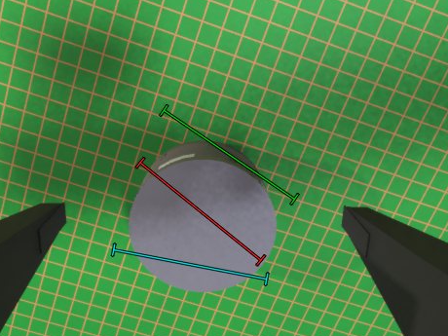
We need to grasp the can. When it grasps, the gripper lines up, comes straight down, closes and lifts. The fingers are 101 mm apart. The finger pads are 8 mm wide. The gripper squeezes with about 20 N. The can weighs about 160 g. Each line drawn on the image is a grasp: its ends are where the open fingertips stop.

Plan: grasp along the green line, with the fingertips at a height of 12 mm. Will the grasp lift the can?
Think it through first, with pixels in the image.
Open fingertips: [163, 110] and [294, 199]
Way in: clear.
The fingers overlap it by 23 mm from their tips.
They meet a corner or a slope.
That's too steep for friction to hold.
Answer: No.
